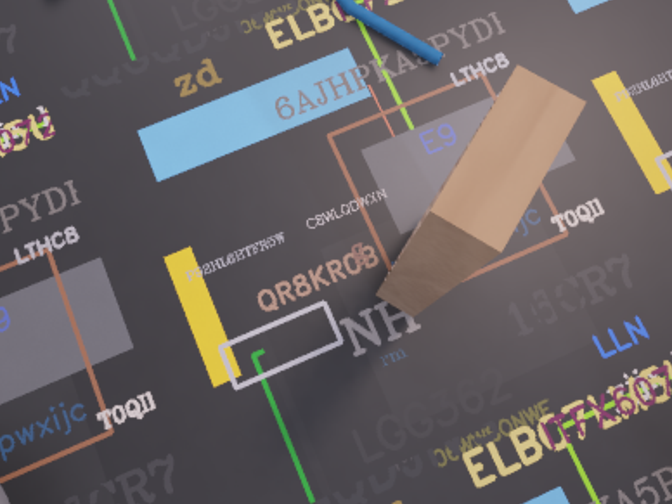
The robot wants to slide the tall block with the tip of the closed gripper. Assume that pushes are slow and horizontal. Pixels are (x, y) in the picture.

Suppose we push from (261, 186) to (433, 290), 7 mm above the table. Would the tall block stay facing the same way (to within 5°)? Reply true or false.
false
